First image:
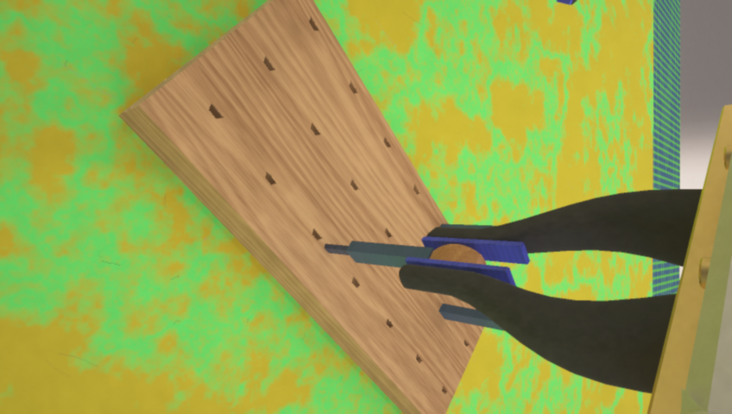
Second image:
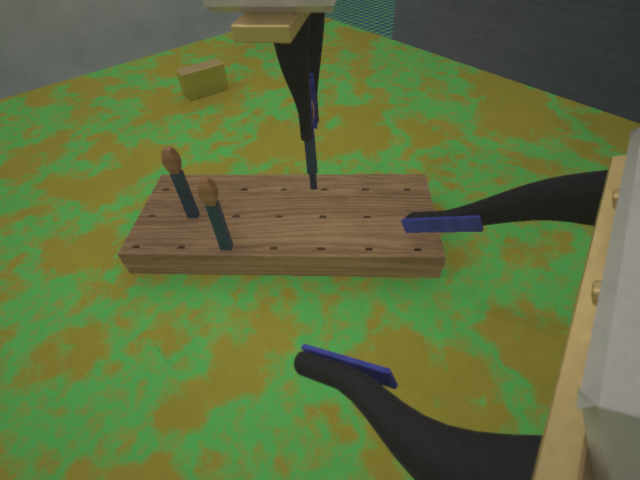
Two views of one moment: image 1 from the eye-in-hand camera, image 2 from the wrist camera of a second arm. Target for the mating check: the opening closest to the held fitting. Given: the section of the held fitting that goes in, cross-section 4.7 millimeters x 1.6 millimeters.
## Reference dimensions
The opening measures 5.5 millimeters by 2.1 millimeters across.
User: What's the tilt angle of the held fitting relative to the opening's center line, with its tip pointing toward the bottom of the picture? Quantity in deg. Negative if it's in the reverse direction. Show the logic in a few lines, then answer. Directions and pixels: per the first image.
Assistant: Tip at [327, 249]
30 mm back along its center line: [385, 254]
If it were straight, that would be at [384, 254]
The difference has a component of 0.6 px toward the bottom of the picture
At about 3.02 px/mm, that's 0.6 / 3.02 = 0.2 mm
Its back end leans asin(0.2 / 30) = 0° that way
=> 0

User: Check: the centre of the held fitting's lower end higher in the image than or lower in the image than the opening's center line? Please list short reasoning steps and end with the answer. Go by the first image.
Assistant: Tip at [327, 249], opening at [316, 235]
Gap along the axis ≈ 0.2 mm
Pushed straight in, it lands at [326, 249]
Its miss has a component of 12.9 px toward the bottom of the picture
Scale that way ≈ 2.67 px/mm
Offset = 12.9 / 2.67 = 4.8 mm
=> Lower

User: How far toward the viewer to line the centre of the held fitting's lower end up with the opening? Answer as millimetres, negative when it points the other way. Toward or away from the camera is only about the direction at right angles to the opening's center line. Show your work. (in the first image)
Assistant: The first image: tip at [327, 249], opening at [316, 235]
The second image: tip at [314, 188], opening at [324, 189]
Let g be the gap along the axis, d the offset away from the first image's camera, and s the offset downward in the first image
s ≈ 4.8 mm
In the first image it looks 4.3 mm out along the axis: 0.62 g + 0.79 d - 0.02 s = 4.3
In the second image it looks 0.7 mm out along the axis: 0.77 g - 0.37 d + 0.52 s = 0.7
Solving: g = 0.2 mm, d = 5.4 mm
=> 5.4

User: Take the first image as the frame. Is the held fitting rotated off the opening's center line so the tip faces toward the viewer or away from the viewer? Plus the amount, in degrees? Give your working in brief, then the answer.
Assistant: If it were straight, the held fitting would be seen about 40° from end-on
It's seen about 41° from end-on
Its back end leans 41 - 40 = 1° away from the viewer, so its tip points toward the viewer
=> Toward, 1 degree

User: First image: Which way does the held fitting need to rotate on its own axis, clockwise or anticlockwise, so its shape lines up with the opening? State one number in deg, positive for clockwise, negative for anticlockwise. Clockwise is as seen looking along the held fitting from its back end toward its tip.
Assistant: 3
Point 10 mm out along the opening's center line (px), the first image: [333, 236]
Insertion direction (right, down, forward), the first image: [-0.70, 0.01, 0.72]
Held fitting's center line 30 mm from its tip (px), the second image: [310, 151]
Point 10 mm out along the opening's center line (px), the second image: [324, 177]
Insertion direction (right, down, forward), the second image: [0.04, 0.68, 0.73]
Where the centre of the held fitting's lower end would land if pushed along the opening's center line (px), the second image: [314, 188]

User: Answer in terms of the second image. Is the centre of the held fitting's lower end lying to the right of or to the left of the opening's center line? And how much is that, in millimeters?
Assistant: Left, 7.2 mm

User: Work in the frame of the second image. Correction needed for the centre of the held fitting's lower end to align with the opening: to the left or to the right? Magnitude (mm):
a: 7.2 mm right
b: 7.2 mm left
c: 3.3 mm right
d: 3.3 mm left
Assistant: a
